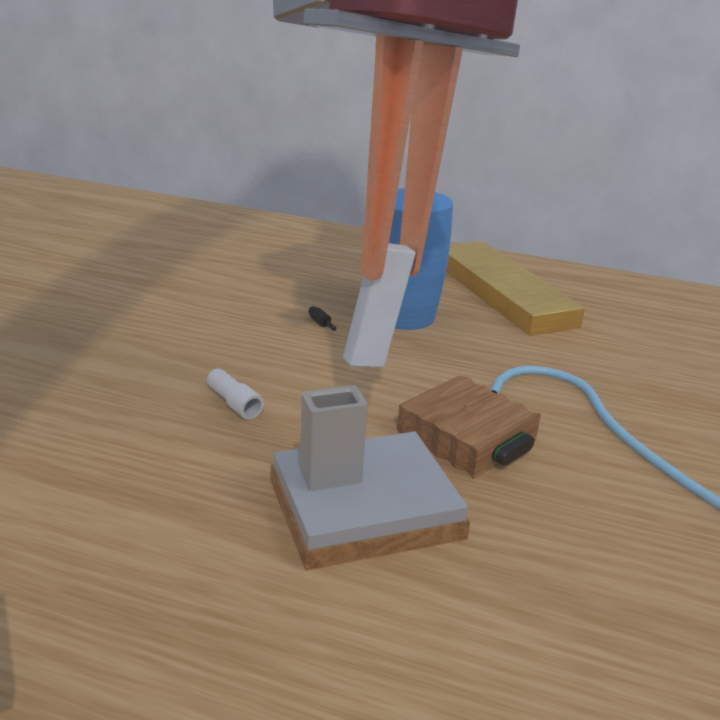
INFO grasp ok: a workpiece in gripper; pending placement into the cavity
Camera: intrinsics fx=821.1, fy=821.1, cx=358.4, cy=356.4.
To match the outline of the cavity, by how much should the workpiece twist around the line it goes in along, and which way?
Clockwise, 6°.

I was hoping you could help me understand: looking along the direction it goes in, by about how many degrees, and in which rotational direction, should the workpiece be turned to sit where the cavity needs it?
6° clockwise

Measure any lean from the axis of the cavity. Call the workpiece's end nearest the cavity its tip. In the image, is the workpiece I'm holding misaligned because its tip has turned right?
No

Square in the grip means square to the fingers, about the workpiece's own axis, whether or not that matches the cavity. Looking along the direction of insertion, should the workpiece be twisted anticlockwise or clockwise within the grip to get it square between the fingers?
anticlockwise

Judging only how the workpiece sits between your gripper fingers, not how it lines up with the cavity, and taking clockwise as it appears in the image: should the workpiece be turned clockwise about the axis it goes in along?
No

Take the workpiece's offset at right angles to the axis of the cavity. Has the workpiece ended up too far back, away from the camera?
Yes

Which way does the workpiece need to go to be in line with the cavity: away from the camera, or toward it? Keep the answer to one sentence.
It needs to go toward the camera.

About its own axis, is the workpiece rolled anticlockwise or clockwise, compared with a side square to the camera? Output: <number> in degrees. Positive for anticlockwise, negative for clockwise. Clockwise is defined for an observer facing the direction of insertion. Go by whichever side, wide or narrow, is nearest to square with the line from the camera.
32

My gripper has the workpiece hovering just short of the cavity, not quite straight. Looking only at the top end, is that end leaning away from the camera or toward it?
Away from the camera.

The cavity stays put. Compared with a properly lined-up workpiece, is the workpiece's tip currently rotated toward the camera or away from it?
The tip is rotated 7° toward the camera.
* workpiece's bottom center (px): (363, 362)
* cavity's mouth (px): (334, 398)
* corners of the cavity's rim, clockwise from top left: (310, 394), (351, 389), (358, 401), (317, 407)
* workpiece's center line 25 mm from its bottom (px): (375, 316)
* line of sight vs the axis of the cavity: 59°
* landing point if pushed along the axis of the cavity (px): (362, 372)
